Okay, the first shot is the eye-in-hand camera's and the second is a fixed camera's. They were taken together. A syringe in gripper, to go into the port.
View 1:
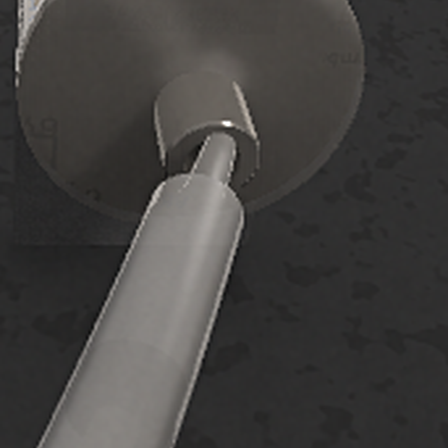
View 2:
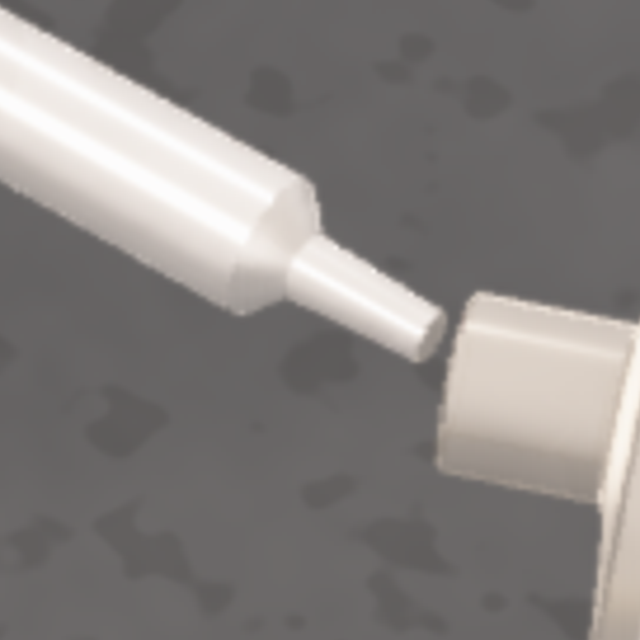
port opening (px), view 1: x=212, y=163
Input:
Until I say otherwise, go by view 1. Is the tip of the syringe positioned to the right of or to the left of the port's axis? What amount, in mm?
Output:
1.6 mm right
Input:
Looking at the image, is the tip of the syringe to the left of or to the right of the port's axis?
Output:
right
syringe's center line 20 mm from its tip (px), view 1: x=187, y=240
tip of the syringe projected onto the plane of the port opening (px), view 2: x=458, y=343
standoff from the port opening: 2.1 mm
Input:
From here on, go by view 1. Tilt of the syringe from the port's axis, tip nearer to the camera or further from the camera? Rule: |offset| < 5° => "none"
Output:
further
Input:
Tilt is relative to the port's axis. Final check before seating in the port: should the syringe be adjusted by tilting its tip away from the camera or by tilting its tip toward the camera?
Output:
It should be adjusted by tilting its tip 9° toward the camera.
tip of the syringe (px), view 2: x=431, y=338
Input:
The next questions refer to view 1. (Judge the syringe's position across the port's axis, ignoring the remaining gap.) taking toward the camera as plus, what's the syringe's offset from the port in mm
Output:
+4.2 mm
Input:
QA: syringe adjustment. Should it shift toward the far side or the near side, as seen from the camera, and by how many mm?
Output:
Far side, 4.2 mm
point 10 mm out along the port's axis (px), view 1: x=224, y=211
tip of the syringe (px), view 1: x=220, y=146
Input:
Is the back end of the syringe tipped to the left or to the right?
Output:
left
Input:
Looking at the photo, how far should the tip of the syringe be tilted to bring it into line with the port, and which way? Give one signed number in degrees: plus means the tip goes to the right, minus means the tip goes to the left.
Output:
-19°
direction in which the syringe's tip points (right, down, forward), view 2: [0.81, 0.51, -0.30]
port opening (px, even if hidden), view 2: x=455, y=381
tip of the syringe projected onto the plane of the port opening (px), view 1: x=218, y=136
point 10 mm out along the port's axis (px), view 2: x=326, y=355
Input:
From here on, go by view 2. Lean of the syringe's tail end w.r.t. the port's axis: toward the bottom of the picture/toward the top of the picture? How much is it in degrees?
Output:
17° up
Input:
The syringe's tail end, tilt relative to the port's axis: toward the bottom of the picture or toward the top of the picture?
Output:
up
